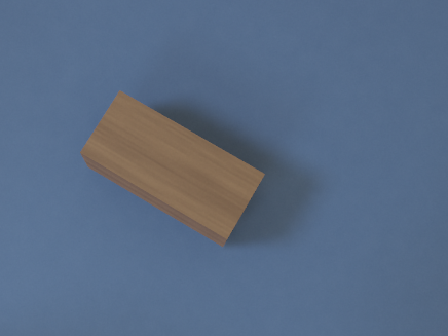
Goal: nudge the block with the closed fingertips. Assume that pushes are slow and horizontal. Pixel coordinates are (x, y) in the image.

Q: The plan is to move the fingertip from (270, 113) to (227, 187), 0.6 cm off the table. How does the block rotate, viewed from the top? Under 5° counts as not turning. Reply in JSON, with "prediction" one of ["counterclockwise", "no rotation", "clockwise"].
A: {"prediction": "clockwise"}
